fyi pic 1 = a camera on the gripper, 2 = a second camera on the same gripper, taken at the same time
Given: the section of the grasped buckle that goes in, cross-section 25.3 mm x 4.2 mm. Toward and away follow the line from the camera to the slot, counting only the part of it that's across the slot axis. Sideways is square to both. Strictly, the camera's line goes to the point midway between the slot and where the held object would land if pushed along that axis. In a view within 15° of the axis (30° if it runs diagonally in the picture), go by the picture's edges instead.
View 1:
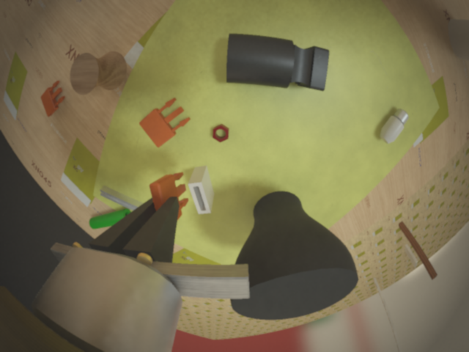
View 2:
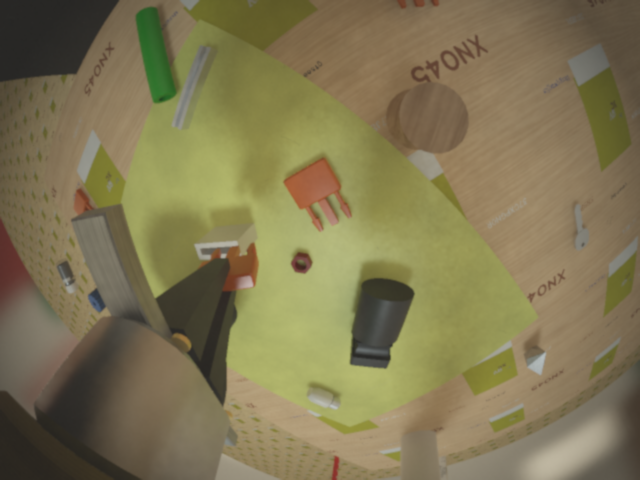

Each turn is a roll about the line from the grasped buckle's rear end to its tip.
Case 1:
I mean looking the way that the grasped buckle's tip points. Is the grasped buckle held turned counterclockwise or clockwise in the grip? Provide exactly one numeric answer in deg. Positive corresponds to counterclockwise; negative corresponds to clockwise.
3
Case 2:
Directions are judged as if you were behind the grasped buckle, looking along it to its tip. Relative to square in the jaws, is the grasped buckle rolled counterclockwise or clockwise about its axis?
Counterclockwise
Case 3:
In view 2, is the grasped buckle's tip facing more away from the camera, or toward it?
Away
